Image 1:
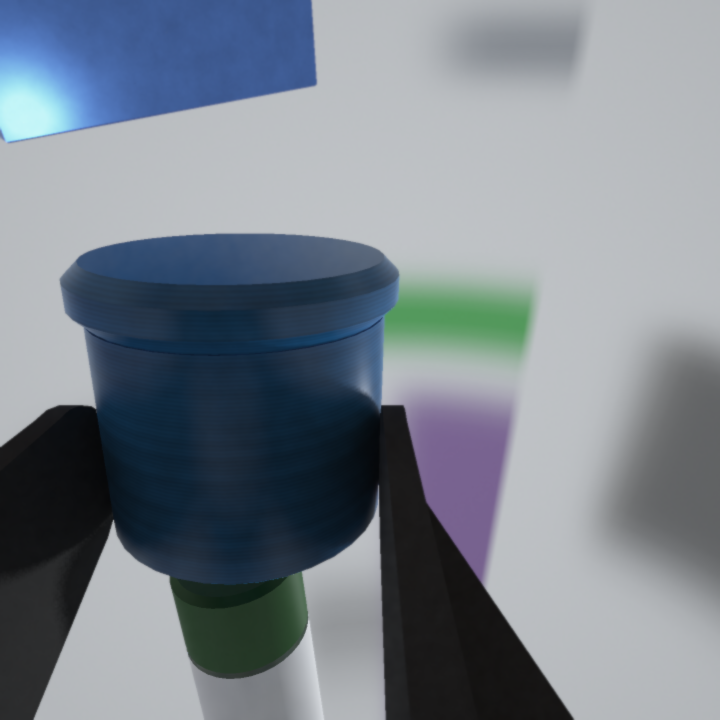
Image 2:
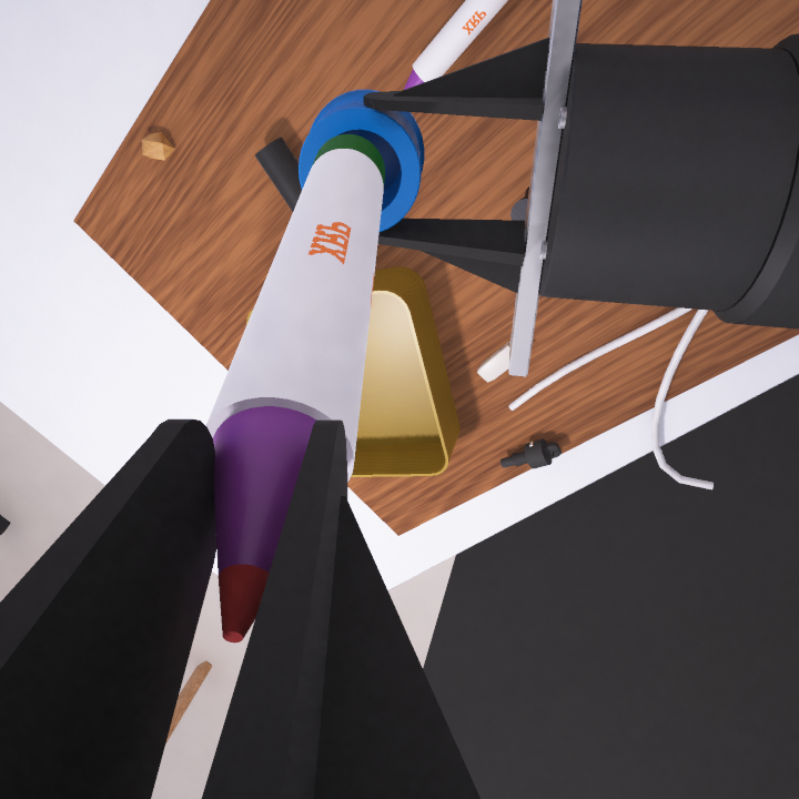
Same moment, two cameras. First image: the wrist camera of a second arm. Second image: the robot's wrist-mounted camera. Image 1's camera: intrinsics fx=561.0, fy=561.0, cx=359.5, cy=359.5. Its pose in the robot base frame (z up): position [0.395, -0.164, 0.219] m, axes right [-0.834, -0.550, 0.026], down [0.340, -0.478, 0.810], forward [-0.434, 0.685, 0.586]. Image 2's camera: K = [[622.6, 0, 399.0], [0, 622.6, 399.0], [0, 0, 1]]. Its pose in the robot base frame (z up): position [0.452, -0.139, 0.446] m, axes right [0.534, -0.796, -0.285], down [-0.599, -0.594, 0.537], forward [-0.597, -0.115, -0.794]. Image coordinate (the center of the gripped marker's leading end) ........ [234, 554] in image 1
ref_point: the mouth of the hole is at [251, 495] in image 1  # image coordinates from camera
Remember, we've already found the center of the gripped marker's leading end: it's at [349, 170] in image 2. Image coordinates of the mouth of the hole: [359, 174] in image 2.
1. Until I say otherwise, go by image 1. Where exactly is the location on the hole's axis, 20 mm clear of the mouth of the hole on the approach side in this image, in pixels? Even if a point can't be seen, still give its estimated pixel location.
[258, 611]

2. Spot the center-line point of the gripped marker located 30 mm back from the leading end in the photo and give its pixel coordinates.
[263, 704]

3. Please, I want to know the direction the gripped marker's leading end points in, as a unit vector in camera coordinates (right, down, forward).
[-0.08, -0.94, -0.34]

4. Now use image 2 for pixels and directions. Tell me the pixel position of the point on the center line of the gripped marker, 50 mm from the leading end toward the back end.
[329, 251]

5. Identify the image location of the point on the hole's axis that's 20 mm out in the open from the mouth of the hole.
[354, 191]

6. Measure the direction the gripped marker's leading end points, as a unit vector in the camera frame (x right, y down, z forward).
[0.02, -0.61, 0.79]

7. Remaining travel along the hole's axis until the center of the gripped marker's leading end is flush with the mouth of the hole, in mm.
11.2 mm

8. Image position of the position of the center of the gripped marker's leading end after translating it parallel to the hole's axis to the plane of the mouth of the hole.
[353, 161]

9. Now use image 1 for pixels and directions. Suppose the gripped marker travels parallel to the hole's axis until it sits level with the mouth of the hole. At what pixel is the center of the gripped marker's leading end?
[229, 488]

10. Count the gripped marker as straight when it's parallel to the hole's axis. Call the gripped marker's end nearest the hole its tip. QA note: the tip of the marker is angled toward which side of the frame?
Left

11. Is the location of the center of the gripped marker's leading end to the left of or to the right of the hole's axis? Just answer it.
Left

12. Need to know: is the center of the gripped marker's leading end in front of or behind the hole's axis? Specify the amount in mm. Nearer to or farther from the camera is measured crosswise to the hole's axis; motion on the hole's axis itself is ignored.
Behind, 2.4 mm

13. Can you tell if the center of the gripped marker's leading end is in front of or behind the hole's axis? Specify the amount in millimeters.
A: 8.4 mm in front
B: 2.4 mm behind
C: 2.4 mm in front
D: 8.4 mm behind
B

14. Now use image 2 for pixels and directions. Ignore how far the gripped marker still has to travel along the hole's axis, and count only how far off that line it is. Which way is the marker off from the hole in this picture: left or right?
left
